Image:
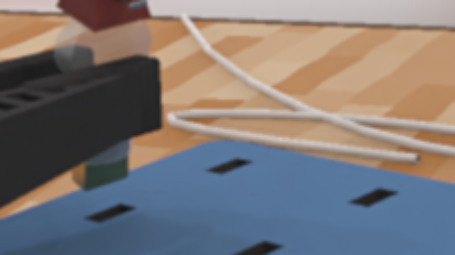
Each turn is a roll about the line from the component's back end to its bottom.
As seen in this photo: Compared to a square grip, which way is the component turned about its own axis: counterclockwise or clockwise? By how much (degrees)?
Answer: Clockwise, 10°
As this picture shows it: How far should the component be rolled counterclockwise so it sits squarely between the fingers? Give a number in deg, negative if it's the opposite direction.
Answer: 10
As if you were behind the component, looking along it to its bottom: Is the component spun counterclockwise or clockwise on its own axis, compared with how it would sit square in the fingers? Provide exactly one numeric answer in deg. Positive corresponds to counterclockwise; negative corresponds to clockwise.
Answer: -10
